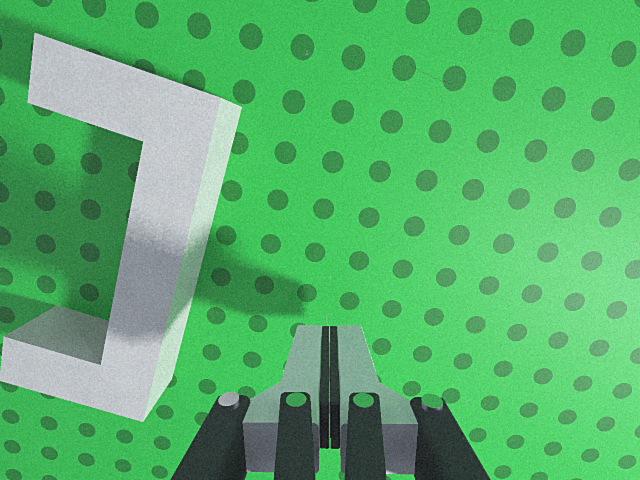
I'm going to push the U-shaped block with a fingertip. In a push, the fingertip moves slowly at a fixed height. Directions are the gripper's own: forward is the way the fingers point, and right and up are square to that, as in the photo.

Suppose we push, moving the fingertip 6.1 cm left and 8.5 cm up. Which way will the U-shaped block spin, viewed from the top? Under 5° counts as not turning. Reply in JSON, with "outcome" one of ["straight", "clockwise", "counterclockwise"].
{"outcome": "counterclockwise"}
